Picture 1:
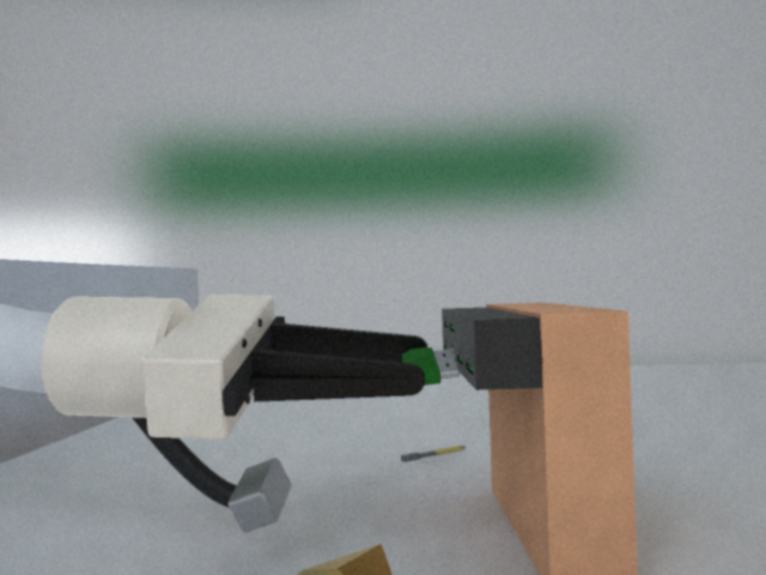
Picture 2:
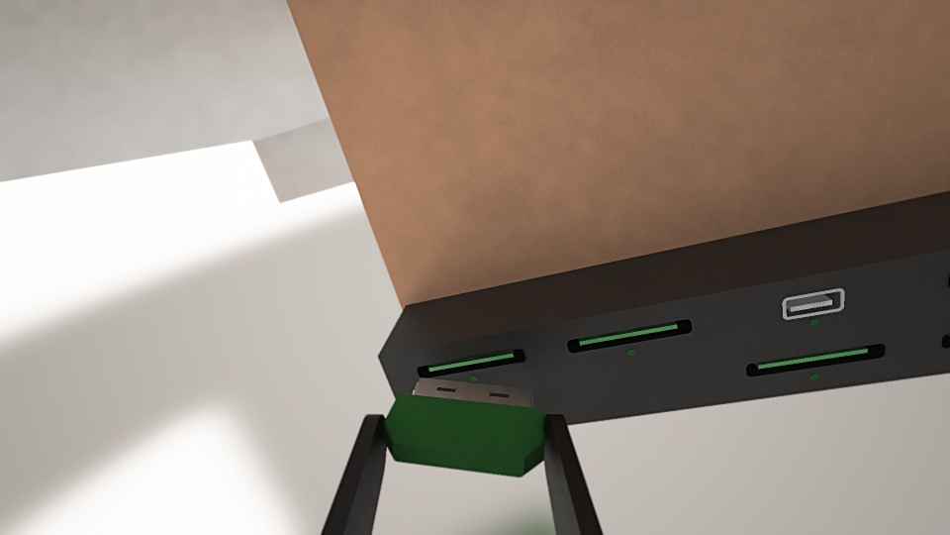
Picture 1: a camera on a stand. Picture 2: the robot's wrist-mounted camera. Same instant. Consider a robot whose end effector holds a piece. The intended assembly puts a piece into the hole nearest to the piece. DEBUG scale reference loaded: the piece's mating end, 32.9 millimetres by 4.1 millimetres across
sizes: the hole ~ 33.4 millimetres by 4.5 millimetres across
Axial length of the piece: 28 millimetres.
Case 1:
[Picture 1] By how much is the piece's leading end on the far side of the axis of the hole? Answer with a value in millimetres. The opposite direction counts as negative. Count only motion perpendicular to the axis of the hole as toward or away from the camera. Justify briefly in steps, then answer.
Picture 1: leading end at [454, 362], hole at [469, 368]
Picture 2: leading end at [474, 388], hole at [469, 364]
Let g be the gap along the axis, d the offset away from picture 1's camera, and s the offset downward in picture 1
s ≈ -3.5 mm
In picture 1 it looks 7.8 mm out along the axis: 0.99 g + 0.11 d = 7.8
In picture 2 it looks 2.8 mm across the axis (right is positive): 0.85 d - 0.52 s = 2.8
Solving: g = 7.8 mm, d = 1.2 mm
=> 1.2
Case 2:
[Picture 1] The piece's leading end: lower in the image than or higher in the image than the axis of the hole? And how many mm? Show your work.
Leading end at [454, 362], hole at [469, 368]
Gap along the axis ≈ 7.7 mm
Pushed straight in, it lands at [468, 362]
Its miss has a component of 6.3 px toward the top of the picture
Scale that way ≈ 1.83 px/mm
Offset = 6.3 / 1.83 = 3.4 mm
=> 3.4 mm higher
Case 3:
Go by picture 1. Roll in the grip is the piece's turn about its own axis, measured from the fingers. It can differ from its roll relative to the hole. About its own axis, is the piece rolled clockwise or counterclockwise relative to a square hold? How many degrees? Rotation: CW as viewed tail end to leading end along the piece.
1° clockwise
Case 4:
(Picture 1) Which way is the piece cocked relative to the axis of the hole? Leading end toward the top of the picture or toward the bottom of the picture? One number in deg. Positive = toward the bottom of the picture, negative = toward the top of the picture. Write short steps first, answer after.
Leading end at [454, 362]
10 mm back along its center line: [436, 364]
If it were straight, that would be at [436, 363]
The difference has a component of 1.5 px toward the bottom of the picture
At about 1.83 px/mm, that's 1.5 / 1.83 = 0.8 mm
Its tail end leans asin(0.8 / 10) = 5° that way, so its leading end points toward the top of the picture
=> -5
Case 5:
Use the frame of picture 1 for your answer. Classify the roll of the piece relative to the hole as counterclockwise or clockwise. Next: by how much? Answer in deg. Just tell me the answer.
16° clockwise
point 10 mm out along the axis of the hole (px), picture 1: [451, 368]
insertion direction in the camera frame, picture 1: [1.00, -0.03, 0.00]
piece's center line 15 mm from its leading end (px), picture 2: [466, 422]
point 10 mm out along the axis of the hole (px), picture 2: [465, 385]
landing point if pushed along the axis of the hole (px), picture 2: [477, 372]
